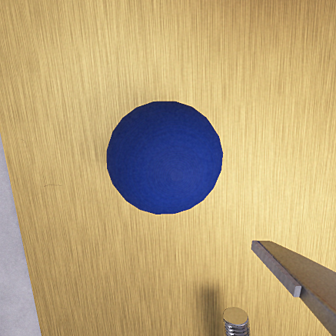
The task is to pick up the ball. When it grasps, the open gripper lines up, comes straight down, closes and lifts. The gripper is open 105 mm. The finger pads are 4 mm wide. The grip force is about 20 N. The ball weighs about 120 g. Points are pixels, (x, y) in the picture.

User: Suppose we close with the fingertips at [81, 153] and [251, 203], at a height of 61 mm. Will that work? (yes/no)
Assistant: no
